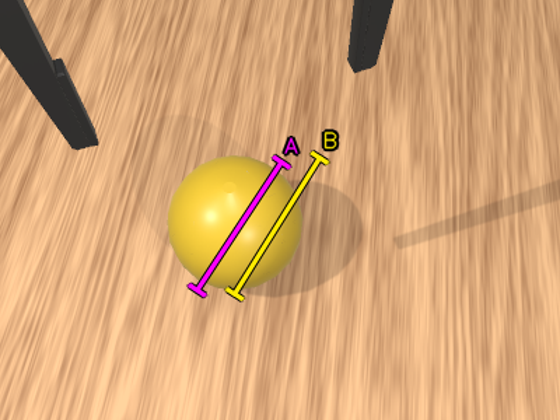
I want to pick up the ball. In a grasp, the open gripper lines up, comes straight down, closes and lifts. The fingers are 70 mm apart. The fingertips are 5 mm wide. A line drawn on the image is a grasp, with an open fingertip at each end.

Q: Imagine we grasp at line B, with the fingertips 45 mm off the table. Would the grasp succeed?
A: No
